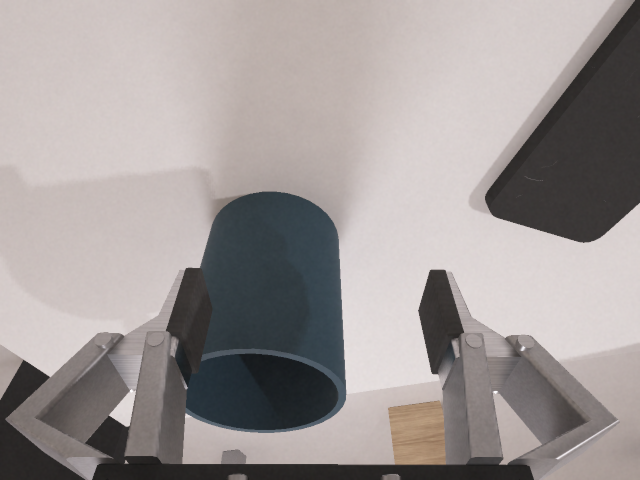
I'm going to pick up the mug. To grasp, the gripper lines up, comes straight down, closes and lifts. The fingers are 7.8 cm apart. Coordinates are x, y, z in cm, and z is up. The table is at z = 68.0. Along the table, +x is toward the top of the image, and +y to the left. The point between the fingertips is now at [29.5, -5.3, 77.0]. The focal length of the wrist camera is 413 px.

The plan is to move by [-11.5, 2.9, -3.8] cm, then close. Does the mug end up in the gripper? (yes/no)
yes

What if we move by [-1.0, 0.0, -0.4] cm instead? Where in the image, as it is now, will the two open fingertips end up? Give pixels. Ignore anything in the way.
[215, 298] and [416, 299]

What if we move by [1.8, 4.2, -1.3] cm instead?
[87, 229] and [307, 231]

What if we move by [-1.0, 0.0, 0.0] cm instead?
[212, 306] and [418, 307]

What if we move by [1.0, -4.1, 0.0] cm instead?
[321, 271] and [546, 273]
